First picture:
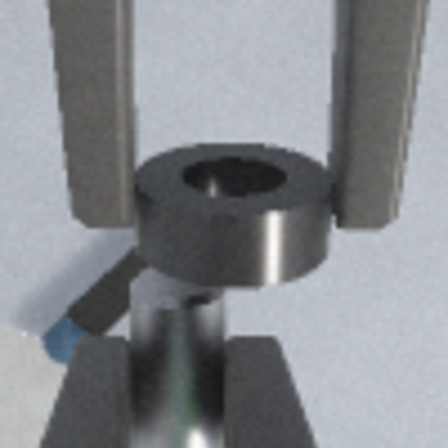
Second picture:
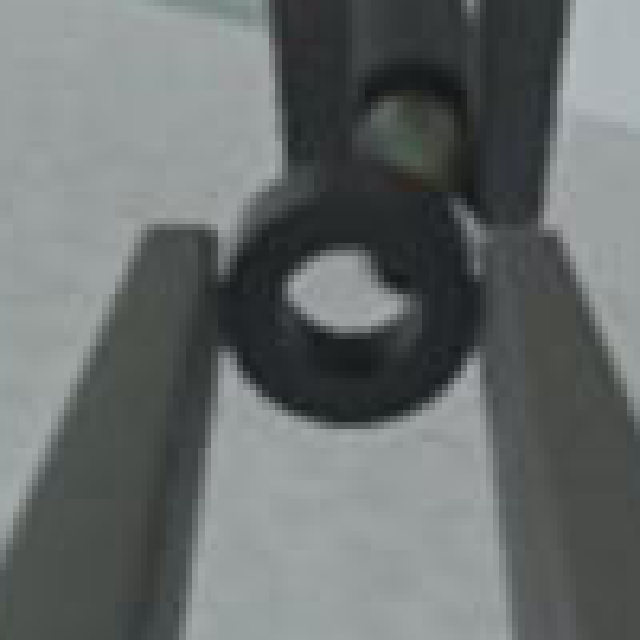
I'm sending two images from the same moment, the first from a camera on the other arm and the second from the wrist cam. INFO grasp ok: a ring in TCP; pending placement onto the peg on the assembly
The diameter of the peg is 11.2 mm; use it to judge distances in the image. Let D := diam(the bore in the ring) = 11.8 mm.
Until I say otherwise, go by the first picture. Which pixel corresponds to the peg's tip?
(178, 279)

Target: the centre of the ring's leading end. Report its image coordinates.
(232, 246)

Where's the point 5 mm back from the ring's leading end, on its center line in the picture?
(233, 206)

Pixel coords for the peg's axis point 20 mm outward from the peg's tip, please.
(178, 114)

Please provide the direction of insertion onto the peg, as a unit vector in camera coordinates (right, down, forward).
[0.00, 0.89, 0.47]

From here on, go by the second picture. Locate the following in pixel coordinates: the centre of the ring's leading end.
(350, 271)

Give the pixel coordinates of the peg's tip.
(419, 253)

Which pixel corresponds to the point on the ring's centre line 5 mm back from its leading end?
(350, 296)

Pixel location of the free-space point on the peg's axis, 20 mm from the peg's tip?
(427, 357)

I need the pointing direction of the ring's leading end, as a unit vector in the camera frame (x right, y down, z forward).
[0.02, -0.39, 0.92]

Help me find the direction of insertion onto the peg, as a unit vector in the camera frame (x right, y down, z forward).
[0.02, -0.39, 0.92]

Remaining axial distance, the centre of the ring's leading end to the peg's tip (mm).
4.2 mm

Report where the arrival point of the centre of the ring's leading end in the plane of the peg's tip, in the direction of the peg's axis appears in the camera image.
(350, 251)

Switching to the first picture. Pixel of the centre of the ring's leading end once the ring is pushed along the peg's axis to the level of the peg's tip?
(231, 279)
